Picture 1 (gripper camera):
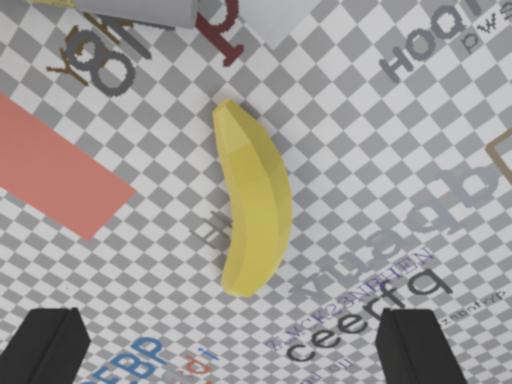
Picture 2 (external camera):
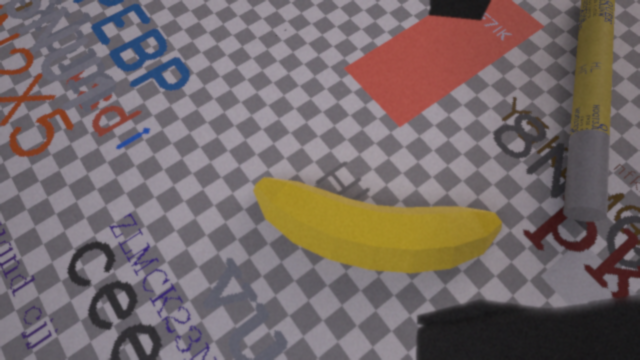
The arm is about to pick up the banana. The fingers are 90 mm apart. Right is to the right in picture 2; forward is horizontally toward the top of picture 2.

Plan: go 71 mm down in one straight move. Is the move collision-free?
Yes.
